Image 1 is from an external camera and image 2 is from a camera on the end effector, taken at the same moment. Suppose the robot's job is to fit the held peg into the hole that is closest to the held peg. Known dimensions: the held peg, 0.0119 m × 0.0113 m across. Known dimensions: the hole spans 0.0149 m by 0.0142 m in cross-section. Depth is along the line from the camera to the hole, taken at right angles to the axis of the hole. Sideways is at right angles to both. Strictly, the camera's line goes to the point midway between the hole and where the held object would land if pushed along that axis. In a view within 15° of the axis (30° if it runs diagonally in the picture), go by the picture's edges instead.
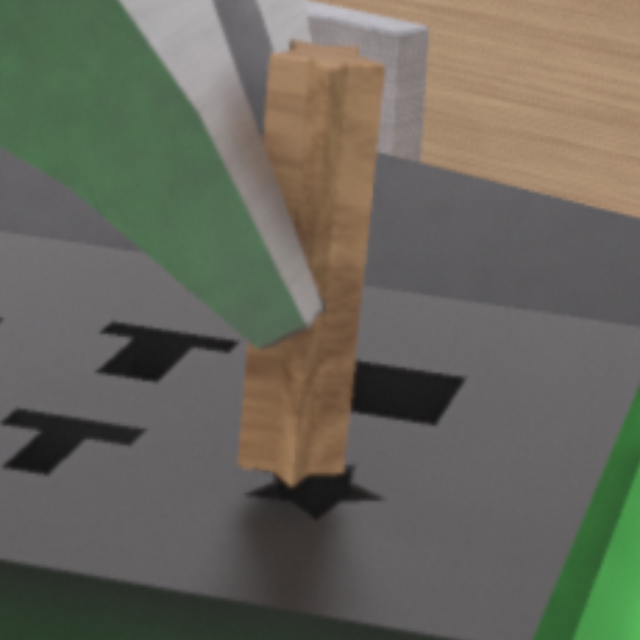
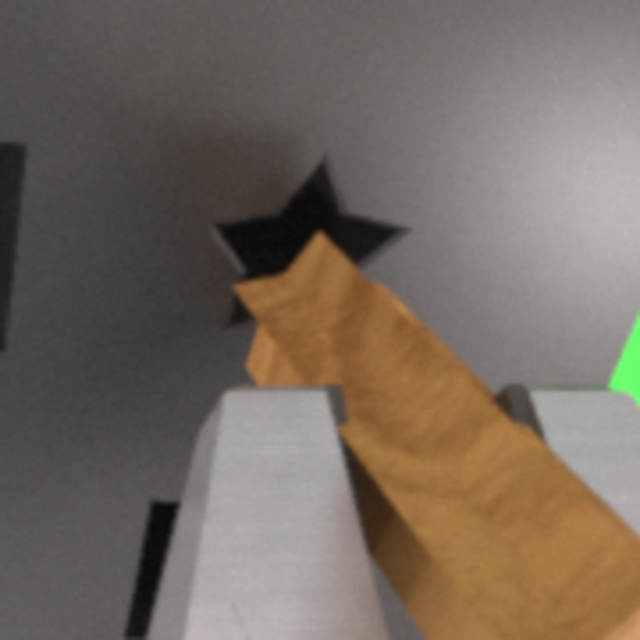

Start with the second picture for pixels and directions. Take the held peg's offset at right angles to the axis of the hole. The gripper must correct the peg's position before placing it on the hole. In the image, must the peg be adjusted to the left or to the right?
To the right

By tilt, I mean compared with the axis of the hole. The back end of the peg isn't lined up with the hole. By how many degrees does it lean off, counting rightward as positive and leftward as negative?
+2.5°

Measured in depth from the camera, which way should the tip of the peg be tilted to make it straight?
Toward the camera

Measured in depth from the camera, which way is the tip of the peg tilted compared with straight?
Away from the camera

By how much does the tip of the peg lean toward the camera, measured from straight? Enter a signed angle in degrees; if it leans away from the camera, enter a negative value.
-1.6°

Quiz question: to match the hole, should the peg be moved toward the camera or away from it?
Toward it

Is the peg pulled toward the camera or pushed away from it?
pushed

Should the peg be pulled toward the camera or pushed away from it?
pulled
